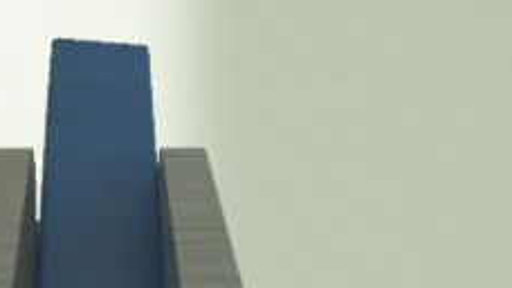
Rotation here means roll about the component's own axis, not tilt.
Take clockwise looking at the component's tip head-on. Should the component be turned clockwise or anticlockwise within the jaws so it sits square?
Clockwise

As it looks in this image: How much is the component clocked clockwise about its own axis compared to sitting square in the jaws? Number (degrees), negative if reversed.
+5

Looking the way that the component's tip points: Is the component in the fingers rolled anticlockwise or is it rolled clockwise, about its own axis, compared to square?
Clockwise
